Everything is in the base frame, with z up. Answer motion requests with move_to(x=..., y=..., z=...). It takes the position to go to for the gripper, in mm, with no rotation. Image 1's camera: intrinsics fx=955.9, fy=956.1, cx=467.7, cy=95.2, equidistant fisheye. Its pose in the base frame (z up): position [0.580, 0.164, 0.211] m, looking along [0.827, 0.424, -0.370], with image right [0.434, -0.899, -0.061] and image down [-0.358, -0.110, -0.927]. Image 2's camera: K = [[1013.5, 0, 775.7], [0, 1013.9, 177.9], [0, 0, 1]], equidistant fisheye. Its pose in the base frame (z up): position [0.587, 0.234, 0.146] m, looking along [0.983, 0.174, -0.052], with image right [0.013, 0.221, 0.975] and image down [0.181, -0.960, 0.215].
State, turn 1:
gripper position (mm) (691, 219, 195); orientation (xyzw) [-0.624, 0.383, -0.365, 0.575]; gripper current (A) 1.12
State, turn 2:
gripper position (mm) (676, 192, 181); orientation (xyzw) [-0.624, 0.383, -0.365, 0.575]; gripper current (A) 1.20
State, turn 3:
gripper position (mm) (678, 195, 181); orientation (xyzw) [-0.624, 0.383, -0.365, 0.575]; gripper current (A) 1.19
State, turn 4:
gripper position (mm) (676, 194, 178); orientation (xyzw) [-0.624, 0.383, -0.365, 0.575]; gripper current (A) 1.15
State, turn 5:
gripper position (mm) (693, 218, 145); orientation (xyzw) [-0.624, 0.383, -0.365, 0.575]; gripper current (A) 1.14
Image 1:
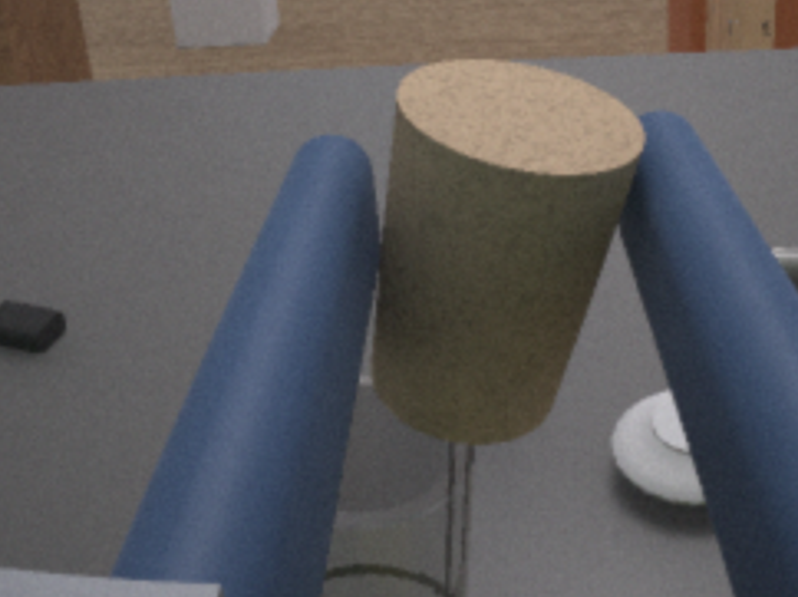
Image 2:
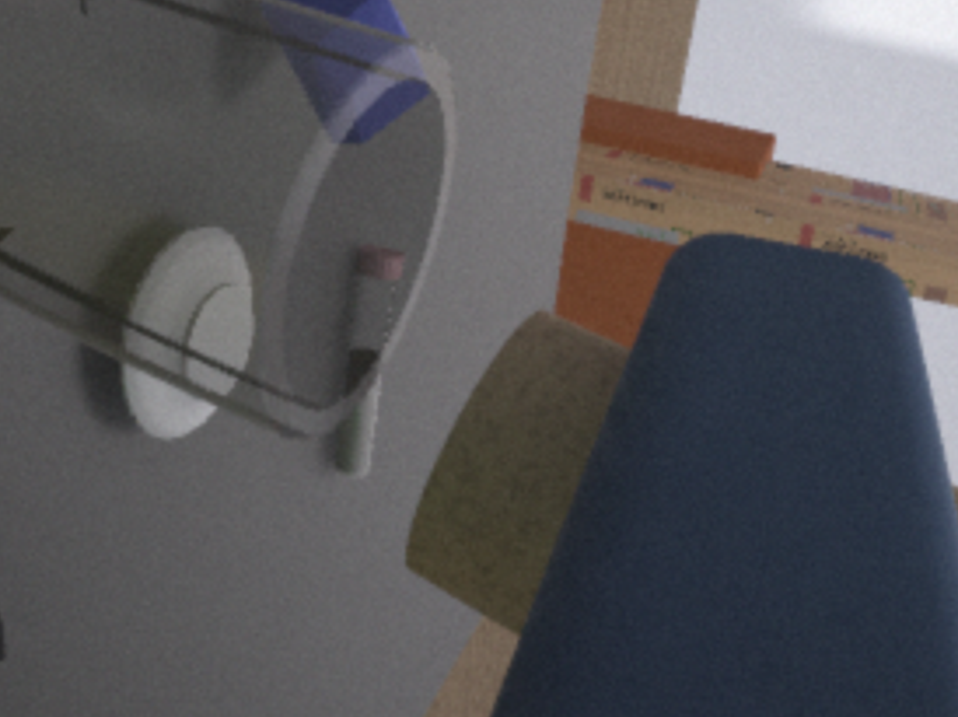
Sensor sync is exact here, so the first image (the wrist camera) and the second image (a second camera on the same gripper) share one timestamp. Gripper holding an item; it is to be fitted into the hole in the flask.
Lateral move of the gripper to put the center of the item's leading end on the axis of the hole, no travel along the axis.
move_to(x=685, y=232, z=147)
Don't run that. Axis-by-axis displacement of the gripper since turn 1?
(2, -1, -50)
